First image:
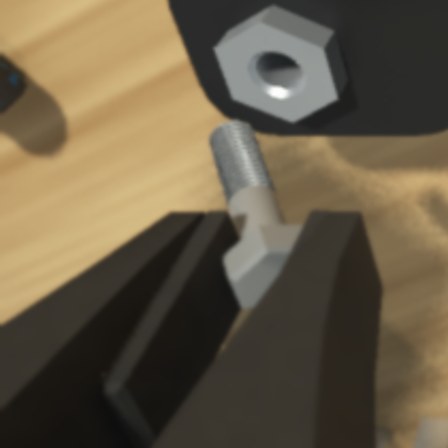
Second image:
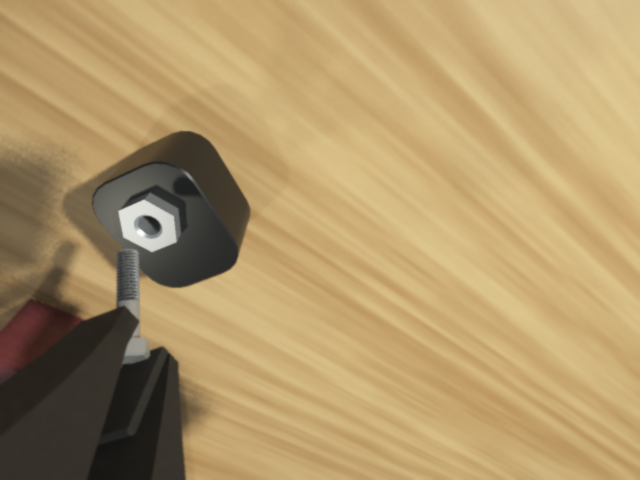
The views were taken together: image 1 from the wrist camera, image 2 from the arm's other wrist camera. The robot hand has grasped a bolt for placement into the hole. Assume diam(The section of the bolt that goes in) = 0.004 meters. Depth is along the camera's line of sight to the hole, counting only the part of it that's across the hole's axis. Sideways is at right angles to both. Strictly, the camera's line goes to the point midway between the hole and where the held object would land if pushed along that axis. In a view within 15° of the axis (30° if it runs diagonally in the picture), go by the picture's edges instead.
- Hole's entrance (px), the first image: (277, 74)
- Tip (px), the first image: (231, 137)
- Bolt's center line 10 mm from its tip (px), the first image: (252, 200)
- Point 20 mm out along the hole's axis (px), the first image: (186, 210)
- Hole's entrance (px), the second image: (148, 226)
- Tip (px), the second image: (128, 253)
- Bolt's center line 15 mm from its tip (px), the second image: (128, 329)
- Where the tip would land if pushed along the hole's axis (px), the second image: (147, 225)
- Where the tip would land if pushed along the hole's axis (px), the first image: (273, 74)
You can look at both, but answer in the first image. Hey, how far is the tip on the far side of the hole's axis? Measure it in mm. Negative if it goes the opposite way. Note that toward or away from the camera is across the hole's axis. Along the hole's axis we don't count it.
0.3
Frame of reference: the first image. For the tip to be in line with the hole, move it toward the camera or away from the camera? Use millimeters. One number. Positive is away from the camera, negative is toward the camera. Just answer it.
-0.3
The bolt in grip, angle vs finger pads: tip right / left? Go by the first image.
Left
